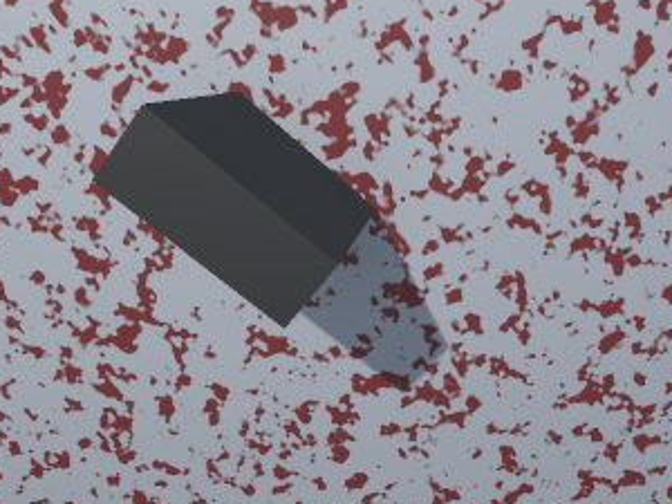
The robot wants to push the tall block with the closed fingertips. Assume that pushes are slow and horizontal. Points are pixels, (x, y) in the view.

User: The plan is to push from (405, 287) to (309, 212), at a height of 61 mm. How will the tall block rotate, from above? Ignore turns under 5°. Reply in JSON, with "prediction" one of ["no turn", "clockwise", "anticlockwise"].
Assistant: {"prediction": "anticlockwise"}
